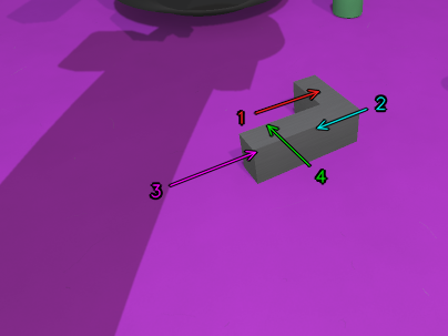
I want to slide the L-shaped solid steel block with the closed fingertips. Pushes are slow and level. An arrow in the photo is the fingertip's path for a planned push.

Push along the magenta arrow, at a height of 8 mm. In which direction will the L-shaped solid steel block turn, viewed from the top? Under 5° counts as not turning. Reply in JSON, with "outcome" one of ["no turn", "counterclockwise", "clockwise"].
{"outcome": "no turn"}
